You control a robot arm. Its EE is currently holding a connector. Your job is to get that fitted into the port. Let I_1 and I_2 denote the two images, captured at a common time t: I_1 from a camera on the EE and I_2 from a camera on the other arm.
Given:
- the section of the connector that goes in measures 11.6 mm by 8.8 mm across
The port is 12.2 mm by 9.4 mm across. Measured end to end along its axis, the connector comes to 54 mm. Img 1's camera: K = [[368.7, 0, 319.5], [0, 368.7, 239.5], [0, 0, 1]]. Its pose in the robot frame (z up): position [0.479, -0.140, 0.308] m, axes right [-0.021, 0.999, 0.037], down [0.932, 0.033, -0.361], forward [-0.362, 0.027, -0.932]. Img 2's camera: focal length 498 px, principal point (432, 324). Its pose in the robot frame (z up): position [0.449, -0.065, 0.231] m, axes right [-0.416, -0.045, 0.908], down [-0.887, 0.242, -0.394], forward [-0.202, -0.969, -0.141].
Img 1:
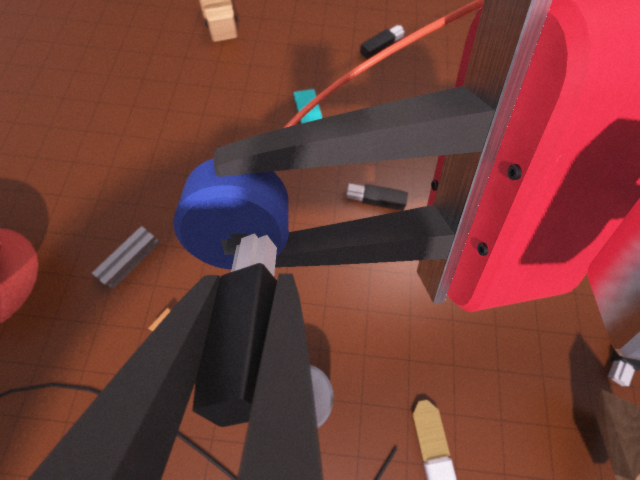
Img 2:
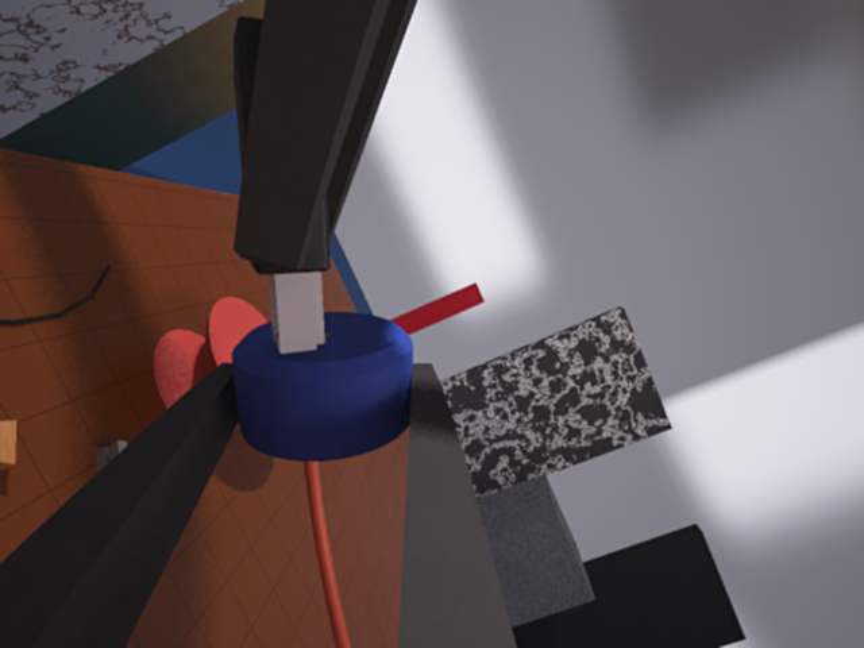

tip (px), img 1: (256, 246)
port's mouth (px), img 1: (241, 246)
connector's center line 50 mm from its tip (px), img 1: (234, 394)
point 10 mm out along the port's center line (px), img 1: (238, 268)
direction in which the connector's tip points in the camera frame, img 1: [-0.02, -0.69, 0.72]
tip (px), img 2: (294, 343)
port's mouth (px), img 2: (300, 336)
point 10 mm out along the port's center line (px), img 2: (296, 289)
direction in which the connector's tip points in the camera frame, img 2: [-0.01, 0.97, 0.26]
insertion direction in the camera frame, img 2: [-0.01, 0.95, 0.31]
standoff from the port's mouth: 0 mm
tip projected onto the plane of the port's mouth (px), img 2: (294, 345)
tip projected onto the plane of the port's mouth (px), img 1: (257, 245)
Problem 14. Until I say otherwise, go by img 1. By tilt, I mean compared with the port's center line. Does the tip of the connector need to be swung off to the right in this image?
No.
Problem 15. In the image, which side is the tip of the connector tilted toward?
Right
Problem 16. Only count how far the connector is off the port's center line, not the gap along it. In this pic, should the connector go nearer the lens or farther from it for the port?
Farther
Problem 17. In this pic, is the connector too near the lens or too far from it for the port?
Too near
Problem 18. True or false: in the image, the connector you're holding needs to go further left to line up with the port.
True
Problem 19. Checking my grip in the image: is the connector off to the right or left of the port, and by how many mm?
Right, 5 mm
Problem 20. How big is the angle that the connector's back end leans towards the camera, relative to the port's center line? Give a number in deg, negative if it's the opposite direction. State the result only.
-0.6
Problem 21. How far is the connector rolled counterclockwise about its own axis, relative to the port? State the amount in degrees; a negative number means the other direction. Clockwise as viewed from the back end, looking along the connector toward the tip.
+23.3
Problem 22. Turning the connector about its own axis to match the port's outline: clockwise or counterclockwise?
clockwise
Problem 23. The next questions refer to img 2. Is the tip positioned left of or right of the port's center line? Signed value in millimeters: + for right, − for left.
-1
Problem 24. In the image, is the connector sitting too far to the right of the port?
No
